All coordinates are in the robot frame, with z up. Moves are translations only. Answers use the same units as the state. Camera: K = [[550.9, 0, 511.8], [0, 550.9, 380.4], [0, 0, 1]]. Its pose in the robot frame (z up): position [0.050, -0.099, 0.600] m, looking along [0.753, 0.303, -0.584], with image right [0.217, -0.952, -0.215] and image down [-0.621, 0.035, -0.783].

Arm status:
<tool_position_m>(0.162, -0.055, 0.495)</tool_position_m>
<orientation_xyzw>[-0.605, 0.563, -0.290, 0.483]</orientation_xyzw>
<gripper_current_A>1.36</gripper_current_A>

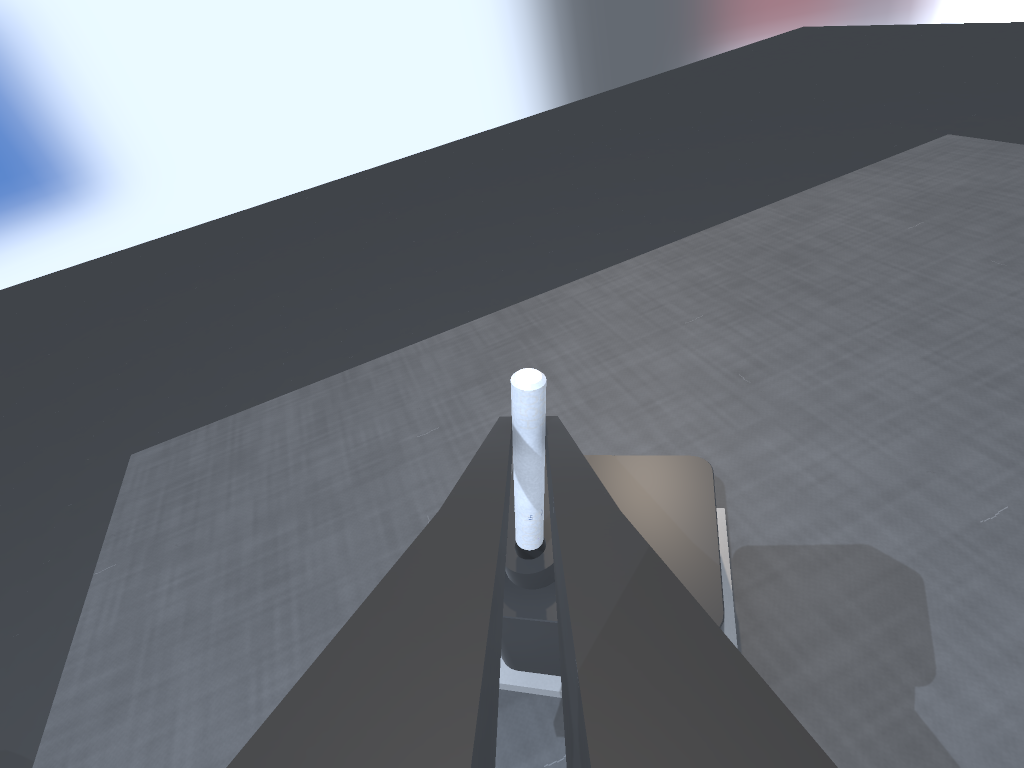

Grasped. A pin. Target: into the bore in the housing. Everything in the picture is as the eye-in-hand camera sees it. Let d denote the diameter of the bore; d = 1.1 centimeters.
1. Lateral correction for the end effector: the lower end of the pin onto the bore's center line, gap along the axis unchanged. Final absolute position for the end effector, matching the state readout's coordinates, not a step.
(0.162, -0.054, 0.495)

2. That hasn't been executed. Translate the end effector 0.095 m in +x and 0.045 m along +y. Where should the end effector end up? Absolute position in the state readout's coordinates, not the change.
(0.257, -0.010, 0.495)

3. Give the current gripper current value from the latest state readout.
1.36 A
